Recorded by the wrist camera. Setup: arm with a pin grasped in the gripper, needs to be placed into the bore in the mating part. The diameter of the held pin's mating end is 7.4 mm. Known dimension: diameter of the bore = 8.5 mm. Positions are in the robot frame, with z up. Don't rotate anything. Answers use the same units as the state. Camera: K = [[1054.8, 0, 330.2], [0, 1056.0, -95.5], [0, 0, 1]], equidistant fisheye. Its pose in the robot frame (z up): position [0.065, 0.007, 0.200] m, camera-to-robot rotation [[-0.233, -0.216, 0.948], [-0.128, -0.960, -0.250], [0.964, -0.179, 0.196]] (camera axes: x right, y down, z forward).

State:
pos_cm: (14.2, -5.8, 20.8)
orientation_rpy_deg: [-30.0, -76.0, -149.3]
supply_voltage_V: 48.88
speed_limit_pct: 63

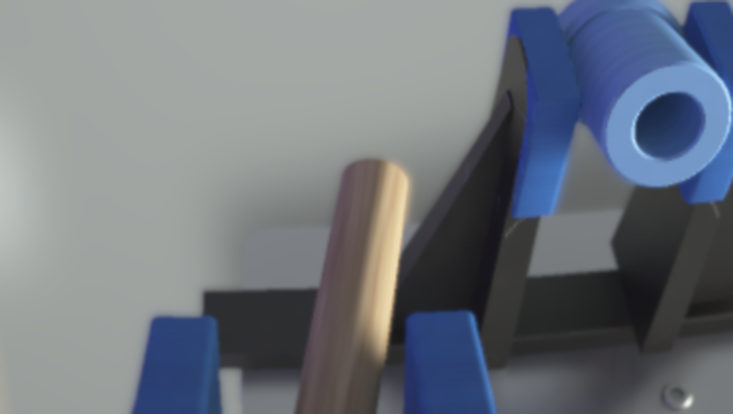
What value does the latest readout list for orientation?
[-30.0, -76.0, -149.3]
